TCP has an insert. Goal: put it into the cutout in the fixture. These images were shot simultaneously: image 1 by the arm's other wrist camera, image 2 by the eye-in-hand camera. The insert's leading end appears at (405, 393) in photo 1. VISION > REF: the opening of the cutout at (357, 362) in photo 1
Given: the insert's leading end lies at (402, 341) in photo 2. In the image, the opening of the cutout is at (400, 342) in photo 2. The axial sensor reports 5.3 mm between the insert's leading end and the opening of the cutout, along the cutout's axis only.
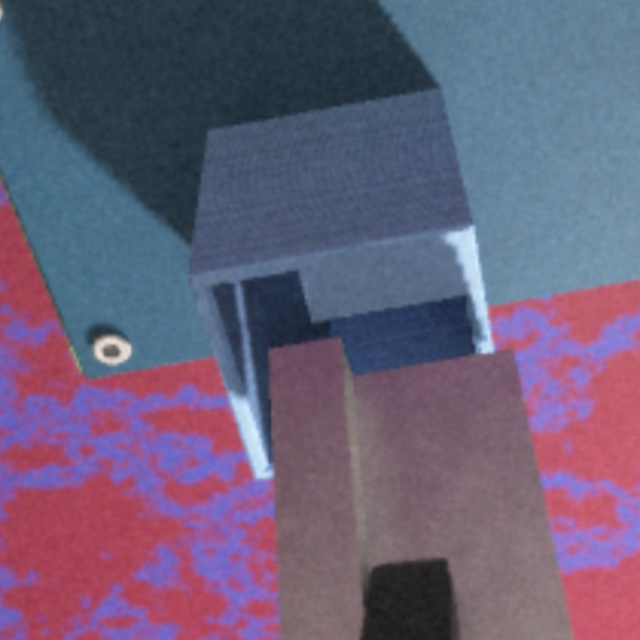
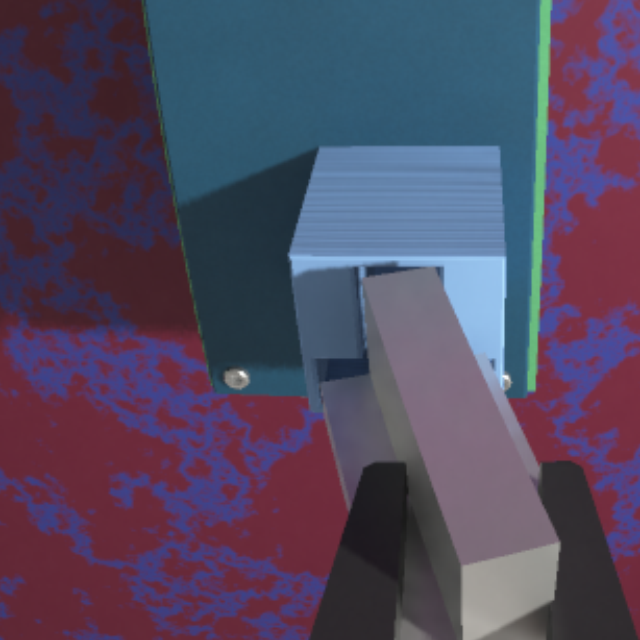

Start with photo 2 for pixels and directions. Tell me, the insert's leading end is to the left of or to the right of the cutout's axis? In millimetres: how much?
right, 0.2 mm
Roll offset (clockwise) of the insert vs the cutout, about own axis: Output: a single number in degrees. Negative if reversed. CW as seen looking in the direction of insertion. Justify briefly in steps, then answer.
Across its leading end, its midline runs from (316, 356) to (485, 326)
Matched to the cutout, that would run from (316, 356) to (485, 326)
So it's rolled about 0°
So: 0
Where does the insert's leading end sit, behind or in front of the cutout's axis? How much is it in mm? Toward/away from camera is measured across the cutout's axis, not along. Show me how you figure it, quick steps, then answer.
Photo 2: leading end at (402, 341), cutout at (400, 342)
Photo 1: leading end at (405, 393), cutout at (357, 362)
Let g be the gap along the axis, d the offset away from photo 2's camera, and s the offset to the right in photo 2
s ≈ 0.2 mm
In photo 2 it looks -0.1 mm out along the axis: 0.64 g + 0.76 d = -0.1
In photo 1 it looks 4.6 mm across the axis (right is positive): -1.0 d + 0.02 s = 4.6
Solving: g = 5.3 mm, d = -4.6 mm
So: in front, 4.6 mm
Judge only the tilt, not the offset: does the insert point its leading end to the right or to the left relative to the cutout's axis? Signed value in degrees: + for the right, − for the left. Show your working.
Leading end at (402, 341)
30 mm back along its center line: (466, 515)
If it were straight, that would be at (386, 521)
The difference has a component of 79.7 px to the right
At about 9.48 px/mm, that's 79.7 / 9.48 = 8.4 mm
Its rear end leans asin(8.4 / 30) = 16° that way, so its leading end points to the left
So: -16
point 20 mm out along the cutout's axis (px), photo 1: (366, 505)
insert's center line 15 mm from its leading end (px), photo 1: (423, 531)
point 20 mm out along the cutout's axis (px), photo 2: (391, 447)
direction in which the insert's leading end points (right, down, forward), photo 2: [-0.28, -0.45, 0.85]
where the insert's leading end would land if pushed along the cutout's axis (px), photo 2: (404, 316)
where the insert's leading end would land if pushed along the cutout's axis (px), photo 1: (401, 359)
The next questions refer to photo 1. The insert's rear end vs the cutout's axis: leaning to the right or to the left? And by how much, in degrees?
right, 1 degree
